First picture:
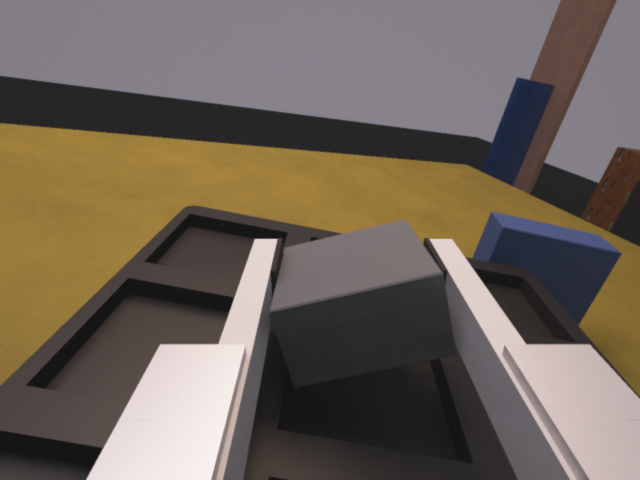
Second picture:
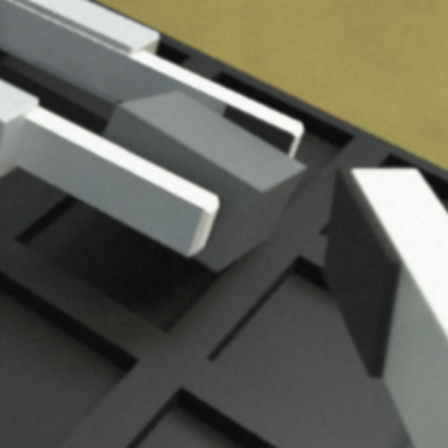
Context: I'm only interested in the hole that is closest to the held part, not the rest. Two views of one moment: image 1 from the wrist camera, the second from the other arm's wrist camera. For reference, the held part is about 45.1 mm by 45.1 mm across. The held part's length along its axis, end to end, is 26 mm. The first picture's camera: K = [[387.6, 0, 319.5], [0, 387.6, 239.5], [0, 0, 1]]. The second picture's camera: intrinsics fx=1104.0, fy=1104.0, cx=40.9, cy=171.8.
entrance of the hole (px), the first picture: (369, 372)
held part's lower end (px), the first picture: (365, 327)
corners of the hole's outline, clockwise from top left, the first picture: (298, 309), (432, 334), (473, 463), (277, 429)
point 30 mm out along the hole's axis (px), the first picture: (394, 296)
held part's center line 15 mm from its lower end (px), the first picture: (355, 287)
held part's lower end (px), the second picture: (175, 213)
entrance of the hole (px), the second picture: (139, 236)
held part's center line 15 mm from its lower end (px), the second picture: (199, 168)
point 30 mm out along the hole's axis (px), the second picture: (156, 157)
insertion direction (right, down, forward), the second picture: [-0.09, 0.76, 0.65]
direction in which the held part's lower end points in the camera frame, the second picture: [-0.41, 0.85, 0.35]
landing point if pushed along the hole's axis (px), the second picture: (168, 242)
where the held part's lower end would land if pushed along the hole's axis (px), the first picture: (357, 353)

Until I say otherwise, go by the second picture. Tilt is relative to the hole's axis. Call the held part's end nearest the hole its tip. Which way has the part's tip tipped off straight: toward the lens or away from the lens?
Toward the lens, by 21.2°.

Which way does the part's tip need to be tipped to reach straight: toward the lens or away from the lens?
Away from the lens, by 21.2°.

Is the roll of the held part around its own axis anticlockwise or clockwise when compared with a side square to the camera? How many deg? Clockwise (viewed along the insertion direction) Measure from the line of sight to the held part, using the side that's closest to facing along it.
clockwise, 13.1°

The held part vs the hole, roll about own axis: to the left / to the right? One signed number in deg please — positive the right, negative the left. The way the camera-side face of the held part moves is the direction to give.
3.1

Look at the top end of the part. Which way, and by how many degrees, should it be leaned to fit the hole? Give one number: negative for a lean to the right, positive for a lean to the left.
+14.4°

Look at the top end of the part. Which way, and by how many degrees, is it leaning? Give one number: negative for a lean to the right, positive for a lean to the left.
-14.4°

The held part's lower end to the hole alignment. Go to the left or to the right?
left

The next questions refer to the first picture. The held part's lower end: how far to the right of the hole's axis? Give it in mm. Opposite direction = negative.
-5.6

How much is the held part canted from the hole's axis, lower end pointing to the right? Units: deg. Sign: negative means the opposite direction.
25.4
